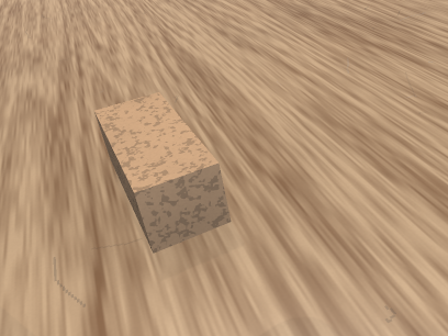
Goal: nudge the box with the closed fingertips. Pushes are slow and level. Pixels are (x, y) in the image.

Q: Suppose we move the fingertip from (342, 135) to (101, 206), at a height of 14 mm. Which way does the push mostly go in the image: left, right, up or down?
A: left

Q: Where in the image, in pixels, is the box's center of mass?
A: (156, 161)

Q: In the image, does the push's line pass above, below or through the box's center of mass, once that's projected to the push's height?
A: Below it

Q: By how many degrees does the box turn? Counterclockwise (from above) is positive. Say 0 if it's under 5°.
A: -53
